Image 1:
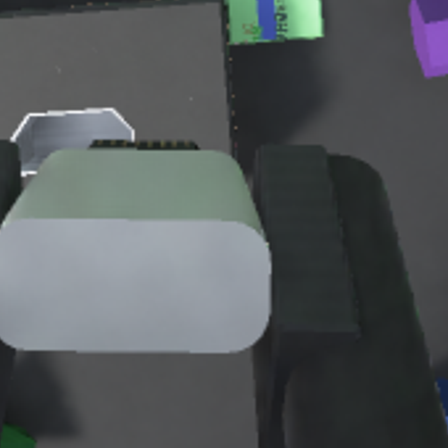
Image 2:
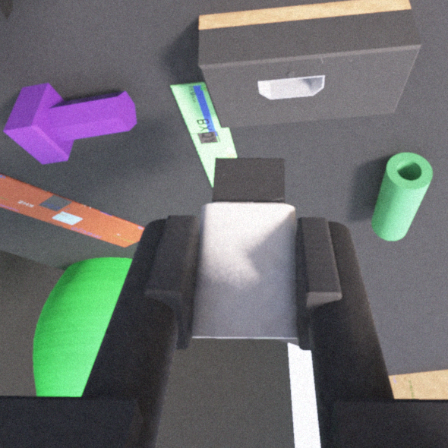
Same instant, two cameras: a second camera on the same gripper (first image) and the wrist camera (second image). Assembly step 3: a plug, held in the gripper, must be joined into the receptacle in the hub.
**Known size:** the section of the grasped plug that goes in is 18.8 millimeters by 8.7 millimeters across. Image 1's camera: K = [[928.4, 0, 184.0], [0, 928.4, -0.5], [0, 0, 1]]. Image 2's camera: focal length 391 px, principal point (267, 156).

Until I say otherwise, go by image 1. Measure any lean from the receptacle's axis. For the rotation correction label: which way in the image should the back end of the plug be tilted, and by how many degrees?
Left, 4°
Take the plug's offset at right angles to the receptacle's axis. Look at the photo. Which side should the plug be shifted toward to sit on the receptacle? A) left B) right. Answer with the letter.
A
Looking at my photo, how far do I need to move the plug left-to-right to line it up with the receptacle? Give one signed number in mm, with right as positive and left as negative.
-14 mm
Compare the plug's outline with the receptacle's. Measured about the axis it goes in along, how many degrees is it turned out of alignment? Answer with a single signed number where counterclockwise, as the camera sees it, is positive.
-5 degrees
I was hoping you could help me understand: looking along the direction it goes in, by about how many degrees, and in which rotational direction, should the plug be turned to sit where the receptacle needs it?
5° counterclockwise
